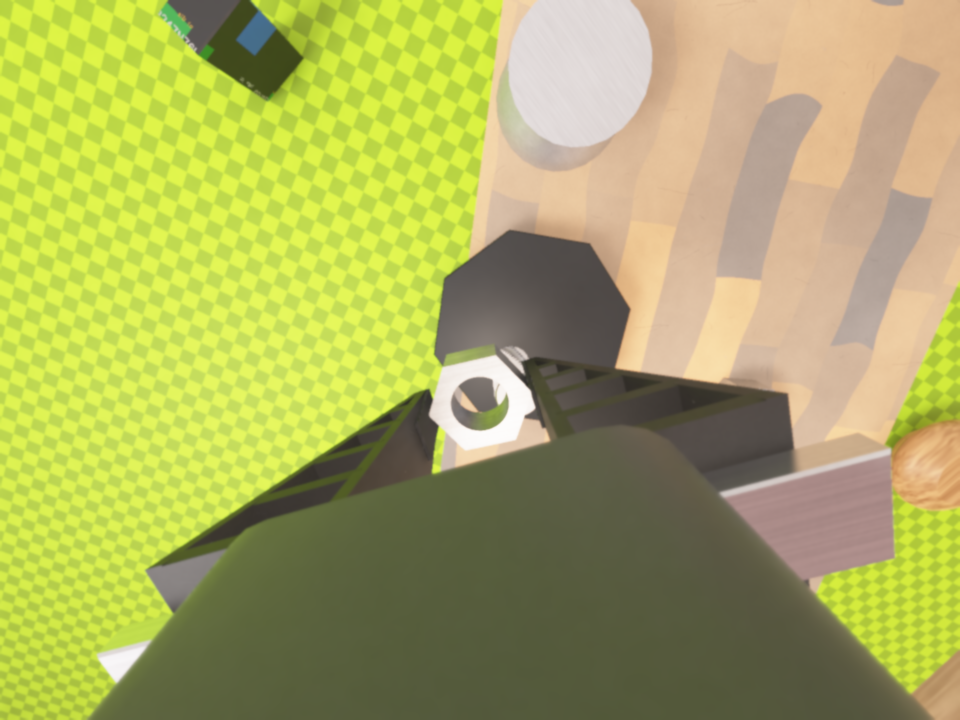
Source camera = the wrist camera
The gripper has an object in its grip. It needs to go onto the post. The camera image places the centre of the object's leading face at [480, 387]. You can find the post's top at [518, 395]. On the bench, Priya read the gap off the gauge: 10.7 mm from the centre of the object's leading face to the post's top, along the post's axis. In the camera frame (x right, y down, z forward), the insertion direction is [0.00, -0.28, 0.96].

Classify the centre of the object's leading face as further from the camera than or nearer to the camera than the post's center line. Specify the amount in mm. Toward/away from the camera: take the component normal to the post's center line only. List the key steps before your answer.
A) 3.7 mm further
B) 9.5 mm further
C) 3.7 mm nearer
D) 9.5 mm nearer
Leading end at [480, 387], post at [518, 395]
Gap along the axis ≈ 10.7 mm
Pushed straight on, it lands at [479, 379]
Its miss has a component of 21.5 px nearer to the camera
Scale that way ≈ 2.27 px/mm
Offset = 21.5 / 2.27 = 9.5 mm
Answer: D

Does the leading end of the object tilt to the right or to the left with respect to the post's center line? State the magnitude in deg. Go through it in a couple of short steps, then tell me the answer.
Leading end at [480, 387]
10 mm back along its center line: [480, 397]
If it were straight, that would be at [480, 397]
The difference has a component of 0.1 px to the left
At about 2.74 px/mm, that's 0.1 / 2.74 = 0.0 mm
Its back end leans asin(0.0 / 10) = 0° that way
Answer: 0°

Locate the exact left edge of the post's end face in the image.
[497, 398]

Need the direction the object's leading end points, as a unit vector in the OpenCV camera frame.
[0.00, -0.28, 0.96]

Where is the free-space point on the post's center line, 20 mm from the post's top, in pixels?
[523, 414]

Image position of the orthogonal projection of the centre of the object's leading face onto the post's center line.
[520, 405]
